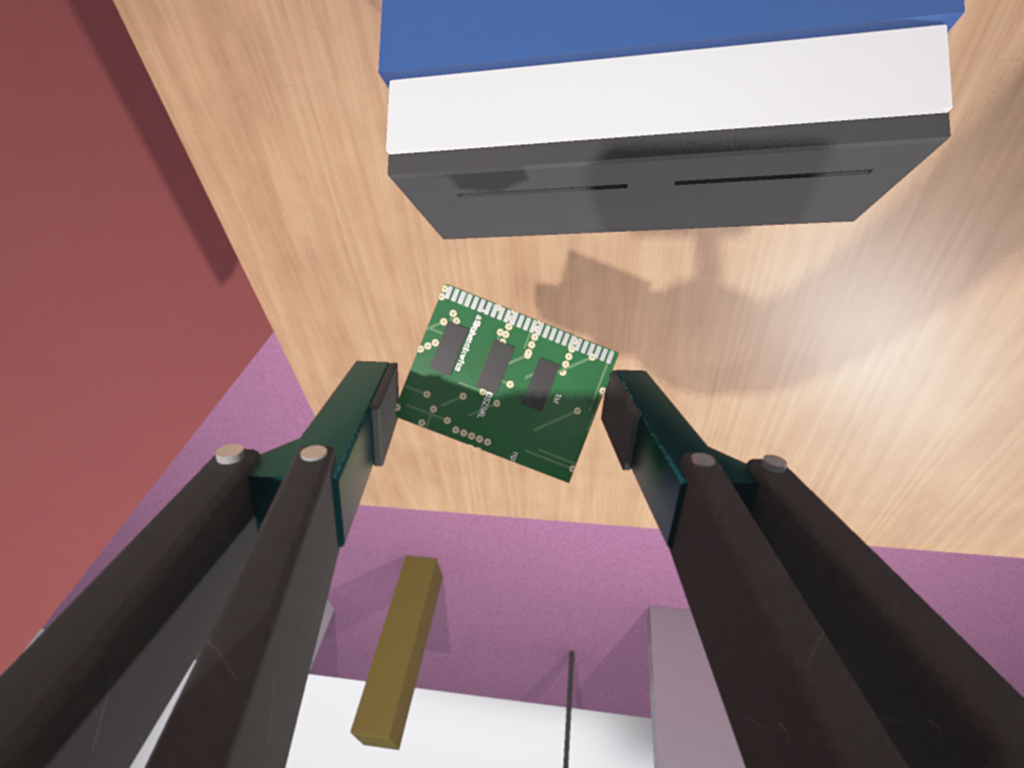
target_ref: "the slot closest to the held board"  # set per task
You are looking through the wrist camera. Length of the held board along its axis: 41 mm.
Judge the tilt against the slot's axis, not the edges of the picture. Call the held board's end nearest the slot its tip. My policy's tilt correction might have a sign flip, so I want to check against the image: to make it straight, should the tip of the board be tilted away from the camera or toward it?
The tip should be tilted away from the camera.
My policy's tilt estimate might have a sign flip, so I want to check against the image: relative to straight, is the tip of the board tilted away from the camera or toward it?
The tip is tilted toward the camera.
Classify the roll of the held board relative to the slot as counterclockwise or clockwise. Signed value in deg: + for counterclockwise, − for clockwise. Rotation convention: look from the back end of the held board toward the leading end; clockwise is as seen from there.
-15
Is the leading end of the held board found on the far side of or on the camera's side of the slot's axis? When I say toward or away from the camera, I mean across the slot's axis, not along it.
Camera's side
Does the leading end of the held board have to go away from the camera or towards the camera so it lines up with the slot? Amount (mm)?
Away, 13.5 mm
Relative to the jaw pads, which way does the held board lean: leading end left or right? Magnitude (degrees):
Right, 20°
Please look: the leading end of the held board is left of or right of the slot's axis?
Left
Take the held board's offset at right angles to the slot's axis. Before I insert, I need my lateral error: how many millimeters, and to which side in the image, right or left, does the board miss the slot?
1.6 mm, left
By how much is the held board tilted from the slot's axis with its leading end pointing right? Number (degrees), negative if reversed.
20
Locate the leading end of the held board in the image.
(532,318)
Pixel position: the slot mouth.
(540,191)
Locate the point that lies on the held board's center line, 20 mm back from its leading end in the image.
(507,382)
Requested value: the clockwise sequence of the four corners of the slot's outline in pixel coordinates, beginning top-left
(456,193), (627,183), (627,188), (459,198)
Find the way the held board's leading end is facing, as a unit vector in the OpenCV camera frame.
[0.36, -0.93, 0.04]
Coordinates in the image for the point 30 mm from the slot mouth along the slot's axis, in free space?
(538,281)
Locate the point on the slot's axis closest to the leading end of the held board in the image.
(537,328)
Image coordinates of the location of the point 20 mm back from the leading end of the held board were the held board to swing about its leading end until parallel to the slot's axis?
(531,387)
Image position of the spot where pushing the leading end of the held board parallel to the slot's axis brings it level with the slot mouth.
(535,169)
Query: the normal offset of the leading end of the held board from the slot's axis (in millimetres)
13.6 mm
